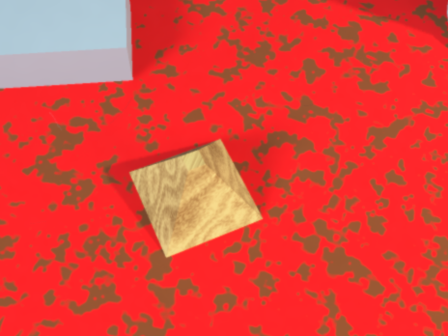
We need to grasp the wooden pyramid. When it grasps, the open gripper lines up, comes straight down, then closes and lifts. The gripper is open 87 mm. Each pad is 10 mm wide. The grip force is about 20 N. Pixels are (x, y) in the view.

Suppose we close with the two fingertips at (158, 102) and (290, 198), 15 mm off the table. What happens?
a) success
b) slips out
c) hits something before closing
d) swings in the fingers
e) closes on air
b
